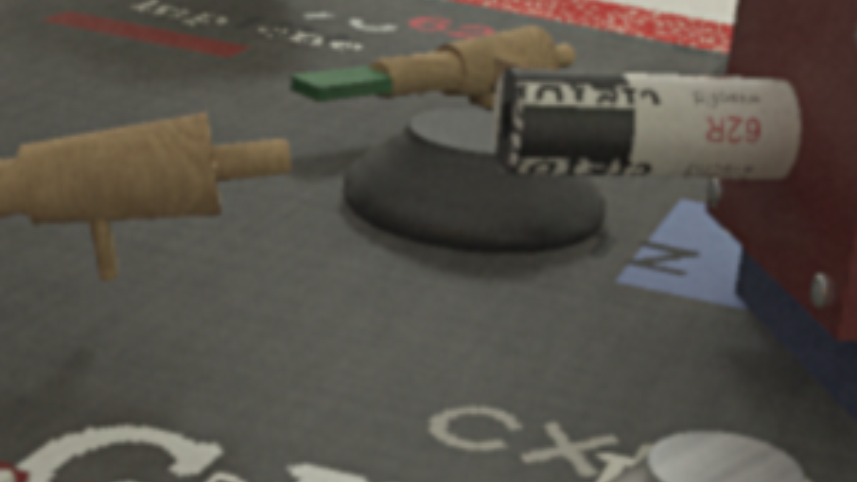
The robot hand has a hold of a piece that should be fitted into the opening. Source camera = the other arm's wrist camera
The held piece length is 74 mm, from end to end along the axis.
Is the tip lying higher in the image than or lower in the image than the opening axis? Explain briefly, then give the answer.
Tip at [289, 155], opening at [507, 121]
Gap along the axis ≈ 28.5 mm
Pushed straight in, it lands at [479, 160]
Its miss has a component of 39.9 px toward the bottom of the picture
Scale that way ≈ 6.75 px/mm
Offset = 39.9 / 6.75 = 5.9 mm
=> Lower
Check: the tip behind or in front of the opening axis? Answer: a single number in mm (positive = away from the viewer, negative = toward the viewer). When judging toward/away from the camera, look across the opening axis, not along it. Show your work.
Tip at [289, 155], opening at [507, 121]
Gap along the axis ≈ 28.5 mm
Pushed straight in, it lands at [479, 160]
Its miss has a component of 27.3 px away from the viewer
Scale that way ≈ 1.8 px/mm
Offset = 27.3 / 1.8 = 15.2 mm
=> +15.2
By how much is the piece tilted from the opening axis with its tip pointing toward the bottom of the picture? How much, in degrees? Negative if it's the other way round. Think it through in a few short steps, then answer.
Tip at [289, 155]
30 mm back along its center line: [74, 180]
If it were straight, that would be at [71, 150]
The difference has a component of 29.8 px toward the bottom of the picture
At about 7.11 px/mm, that's 29.8 / 7.11 = 4.2 mm
Its back end leans asin(4.2 / 30) = 8° that way, so its tip points toward the top of the picture
=> -8
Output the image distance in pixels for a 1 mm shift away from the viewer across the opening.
1.9
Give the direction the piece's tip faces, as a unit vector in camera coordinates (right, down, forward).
[0.96, -0.14, 0.25]
